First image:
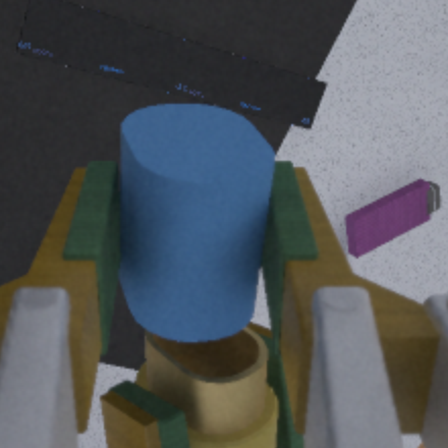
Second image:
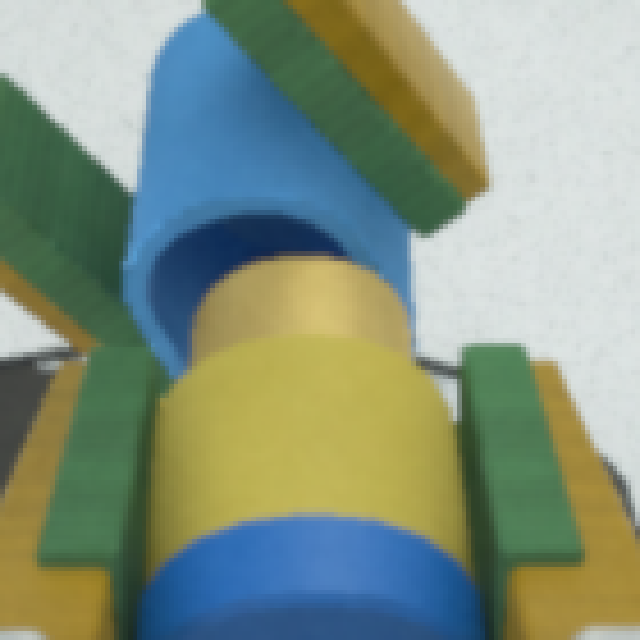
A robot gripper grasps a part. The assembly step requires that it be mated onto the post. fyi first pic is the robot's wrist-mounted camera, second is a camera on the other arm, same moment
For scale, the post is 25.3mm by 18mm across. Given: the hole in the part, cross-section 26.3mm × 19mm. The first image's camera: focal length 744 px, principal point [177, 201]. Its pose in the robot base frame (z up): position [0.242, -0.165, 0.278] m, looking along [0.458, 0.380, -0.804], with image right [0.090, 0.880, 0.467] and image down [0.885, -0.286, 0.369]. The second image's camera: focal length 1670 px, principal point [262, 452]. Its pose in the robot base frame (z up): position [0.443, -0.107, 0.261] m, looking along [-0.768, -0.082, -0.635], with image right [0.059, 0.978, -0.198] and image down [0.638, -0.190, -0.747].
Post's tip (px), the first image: [205, 340]
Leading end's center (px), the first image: [185, 288]
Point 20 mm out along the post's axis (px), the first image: [206, 251]
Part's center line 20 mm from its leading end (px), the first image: [192, 195]
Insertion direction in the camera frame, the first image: [0.01, 0.89, 0.46]
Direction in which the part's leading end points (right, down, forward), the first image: [-0.06, 0.86, 0.50]
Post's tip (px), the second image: [301, 379]
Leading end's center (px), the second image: [273, 326]
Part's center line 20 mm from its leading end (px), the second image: [277, 188]
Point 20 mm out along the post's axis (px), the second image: [297, 240]
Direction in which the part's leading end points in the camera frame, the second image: [-0.02, 0.73, -0.68]
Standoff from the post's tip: 11.2 mm
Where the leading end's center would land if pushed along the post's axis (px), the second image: [274, 408]
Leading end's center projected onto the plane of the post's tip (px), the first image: [185, 337]

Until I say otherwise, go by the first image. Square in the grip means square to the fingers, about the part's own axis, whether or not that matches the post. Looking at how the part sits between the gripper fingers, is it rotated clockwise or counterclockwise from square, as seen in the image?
Counterclockwise

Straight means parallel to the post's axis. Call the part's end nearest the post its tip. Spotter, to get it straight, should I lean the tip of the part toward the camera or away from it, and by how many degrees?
Toward the camera, 2°

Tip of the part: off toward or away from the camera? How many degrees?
Away, 2°

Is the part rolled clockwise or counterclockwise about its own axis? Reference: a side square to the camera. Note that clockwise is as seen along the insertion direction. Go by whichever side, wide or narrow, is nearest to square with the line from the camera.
Counterclockwise

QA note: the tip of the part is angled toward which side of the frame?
Left

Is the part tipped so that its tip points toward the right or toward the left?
Its tip points toward the left.

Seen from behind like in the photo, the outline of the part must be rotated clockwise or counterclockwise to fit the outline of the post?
counterclockwise

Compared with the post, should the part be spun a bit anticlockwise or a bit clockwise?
anticlockwise

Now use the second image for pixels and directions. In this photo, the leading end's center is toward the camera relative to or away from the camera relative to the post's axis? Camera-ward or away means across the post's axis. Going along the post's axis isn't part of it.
Away

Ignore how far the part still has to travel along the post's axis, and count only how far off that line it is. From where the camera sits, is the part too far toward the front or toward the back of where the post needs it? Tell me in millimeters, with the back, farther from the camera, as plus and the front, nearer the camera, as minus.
+3.1 mm
